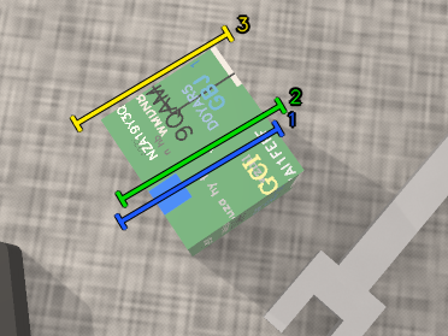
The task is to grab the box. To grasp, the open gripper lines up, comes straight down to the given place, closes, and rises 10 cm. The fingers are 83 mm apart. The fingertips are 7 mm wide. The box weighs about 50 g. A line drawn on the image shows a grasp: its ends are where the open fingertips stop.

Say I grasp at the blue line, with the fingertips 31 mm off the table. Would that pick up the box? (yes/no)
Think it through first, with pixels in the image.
Open fingertips: (120, 221) and (278, 128)
Way in: clear.
The fingers overlap it by 20 mm from their tips.
Width at the pads: 59 mm
Once gripped, the pads press on it head-on.
Weight: about 50 g
Center of mass: (203, 157), 7 mm horizontally from the middle of where it's gripped
The pads can hold that.
Answer: yes
